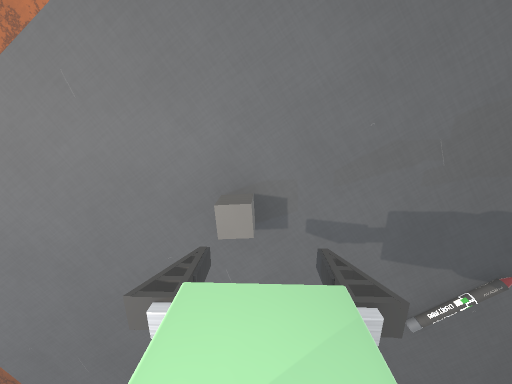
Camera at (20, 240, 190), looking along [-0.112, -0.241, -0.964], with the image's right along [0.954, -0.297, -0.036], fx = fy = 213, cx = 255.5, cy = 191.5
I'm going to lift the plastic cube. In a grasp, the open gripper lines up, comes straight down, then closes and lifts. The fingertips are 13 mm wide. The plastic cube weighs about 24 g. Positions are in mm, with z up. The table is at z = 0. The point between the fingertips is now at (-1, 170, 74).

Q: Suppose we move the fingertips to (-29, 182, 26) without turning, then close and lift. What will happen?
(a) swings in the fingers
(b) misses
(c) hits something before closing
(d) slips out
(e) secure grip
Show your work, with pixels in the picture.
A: Open fingertips: (189, 219) and (266, 220)
Their height above the table: 26 mm
Way in: clear.
The fingers overlap it by 4 mm from their tips.
Width at the pads: 29 mm
Once gripped, the pads press on it head-on.
Weight: about 24 g
Center of mass: (236, 215), 0 mm horizontally from the middle of where it's gripped
The pads can hold that.
Answer: e

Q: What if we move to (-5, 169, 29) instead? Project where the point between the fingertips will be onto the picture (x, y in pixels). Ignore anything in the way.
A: (259, 227)

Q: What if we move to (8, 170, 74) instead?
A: (277, 253)

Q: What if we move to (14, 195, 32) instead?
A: (272, 193)

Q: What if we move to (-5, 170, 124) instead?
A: (254, 329)

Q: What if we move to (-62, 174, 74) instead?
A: (170, 274)

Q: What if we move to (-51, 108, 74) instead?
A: (221, 348)
